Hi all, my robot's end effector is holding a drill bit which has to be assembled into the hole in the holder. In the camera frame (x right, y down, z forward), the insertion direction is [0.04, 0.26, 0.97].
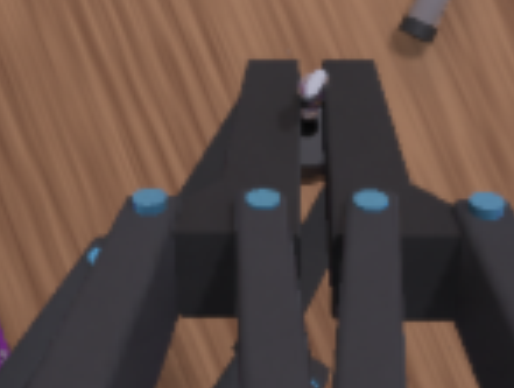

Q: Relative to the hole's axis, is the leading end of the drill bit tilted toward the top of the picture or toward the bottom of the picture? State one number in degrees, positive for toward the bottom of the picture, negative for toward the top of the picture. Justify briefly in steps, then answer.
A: Leading end at [307, 108]
50 mm back along its center line: [312, 92]
If it were straight, that would be at [312, 46]
The difference has a component of 44.9 px toward the bottom of the picture
At about 5.79 px/mm, that's 44.9 / 5.79 = 7.8 mm
Its back end leans asin(7.8 / 50) = 9° that way, so its leading end points toward the top of the picture
Final answer: -9
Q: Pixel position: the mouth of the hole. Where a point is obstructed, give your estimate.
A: [306, 125]
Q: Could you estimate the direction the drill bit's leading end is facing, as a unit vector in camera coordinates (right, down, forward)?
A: [0.04, 0.11, 0.99]
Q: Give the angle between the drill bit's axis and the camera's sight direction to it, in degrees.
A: 3
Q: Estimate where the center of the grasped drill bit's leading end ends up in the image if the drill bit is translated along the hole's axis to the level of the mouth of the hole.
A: [306, 126]
